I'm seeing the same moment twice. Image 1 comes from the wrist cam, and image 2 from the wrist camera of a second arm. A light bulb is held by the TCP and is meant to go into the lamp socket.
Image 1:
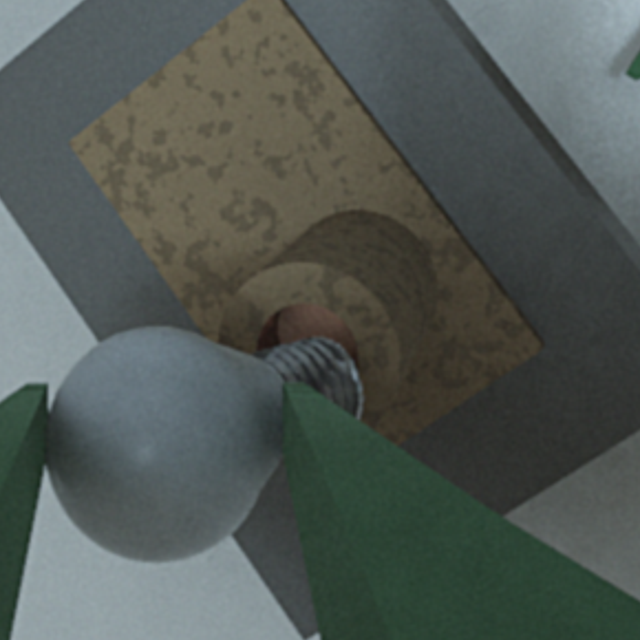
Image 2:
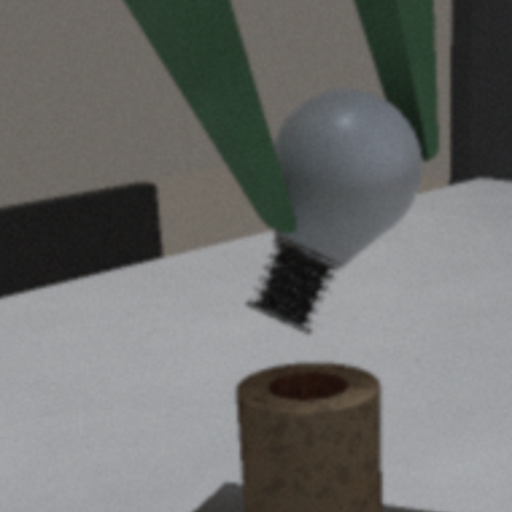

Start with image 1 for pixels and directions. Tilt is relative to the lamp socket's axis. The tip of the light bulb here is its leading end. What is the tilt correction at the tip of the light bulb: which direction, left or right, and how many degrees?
Left, 32°
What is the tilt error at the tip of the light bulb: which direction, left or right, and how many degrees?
Right, 32°
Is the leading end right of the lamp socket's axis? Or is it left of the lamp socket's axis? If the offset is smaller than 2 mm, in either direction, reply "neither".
Right
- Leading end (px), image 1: (327, 385)
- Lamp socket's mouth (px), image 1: (307, 355)
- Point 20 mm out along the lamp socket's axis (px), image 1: (275, 395)
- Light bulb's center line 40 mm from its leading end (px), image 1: (96, 461)
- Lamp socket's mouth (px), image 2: (308, 386)
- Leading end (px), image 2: (277, 320)
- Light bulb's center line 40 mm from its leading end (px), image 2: (367, 121)
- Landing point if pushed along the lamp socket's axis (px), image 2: (281, 392)
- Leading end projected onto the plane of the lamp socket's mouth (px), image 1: (346, 357)
